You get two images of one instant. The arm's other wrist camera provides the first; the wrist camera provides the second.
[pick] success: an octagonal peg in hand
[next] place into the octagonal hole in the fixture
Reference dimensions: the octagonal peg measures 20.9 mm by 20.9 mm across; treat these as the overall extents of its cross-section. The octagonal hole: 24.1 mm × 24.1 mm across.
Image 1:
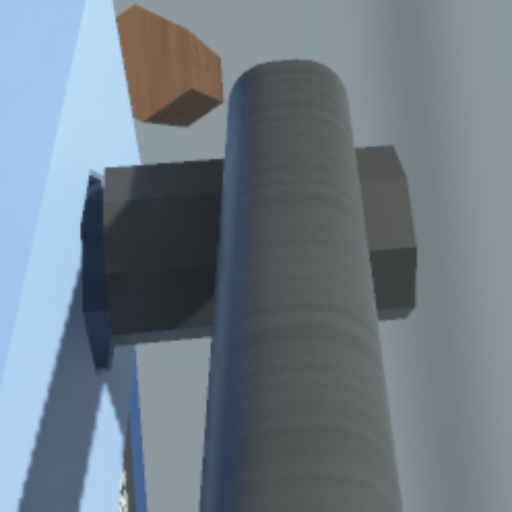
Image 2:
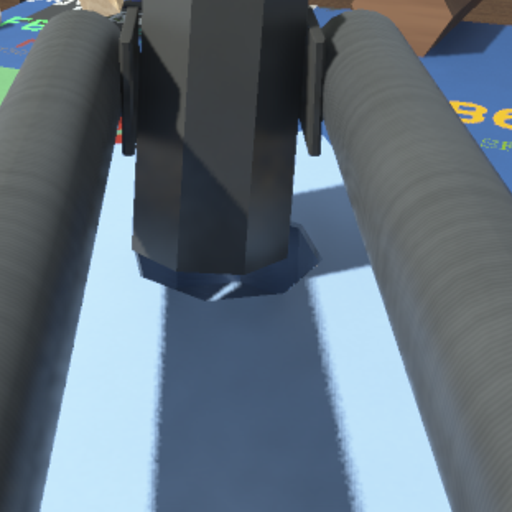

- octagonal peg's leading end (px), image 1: [109, 256]
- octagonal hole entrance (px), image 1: [101, 270]
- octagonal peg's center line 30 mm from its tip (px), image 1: [341, 236]
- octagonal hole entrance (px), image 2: [225, 249]
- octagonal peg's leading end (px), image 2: [209, 241]
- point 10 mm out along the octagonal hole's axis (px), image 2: [225, 183]
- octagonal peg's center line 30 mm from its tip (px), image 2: [222, 28]
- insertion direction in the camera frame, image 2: [0.00, 0.95, 0.32]
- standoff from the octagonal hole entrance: 1.5 mm
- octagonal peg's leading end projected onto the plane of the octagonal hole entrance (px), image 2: [209, 250]
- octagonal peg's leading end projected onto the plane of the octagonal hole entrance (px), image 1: [98, 257]
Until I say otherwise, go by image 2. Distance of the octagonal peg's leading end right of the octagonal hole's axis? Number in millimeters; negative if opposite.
-2.3
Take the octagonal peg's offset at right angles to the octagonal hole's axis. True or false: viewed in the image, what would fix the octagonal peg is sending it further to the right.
True
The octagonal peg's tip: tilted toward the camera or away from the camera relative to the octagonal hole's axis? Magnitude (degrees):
toward, 6 deg
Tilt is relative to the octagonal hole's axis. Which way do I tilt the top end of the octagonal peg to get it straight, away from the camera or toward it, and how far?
Toward the camera, 6 degrees
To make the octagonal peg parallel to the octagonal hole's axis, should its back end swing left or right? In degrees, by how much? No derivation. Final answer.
left, 3 deg
